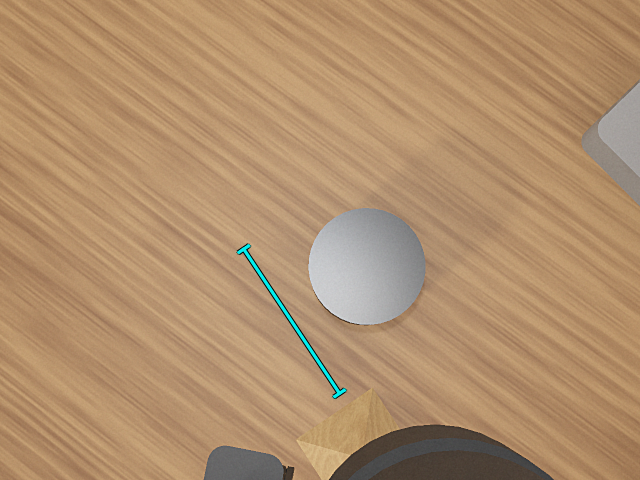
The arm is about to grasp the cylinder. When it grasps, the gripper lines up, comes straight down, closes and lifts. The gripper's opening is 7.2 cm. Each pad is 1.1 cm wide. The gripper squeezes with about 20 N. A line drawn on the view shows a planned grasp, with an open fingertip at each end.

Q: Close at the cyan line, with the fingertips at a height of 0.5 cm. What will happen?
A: The fingers miss it, and close on air.
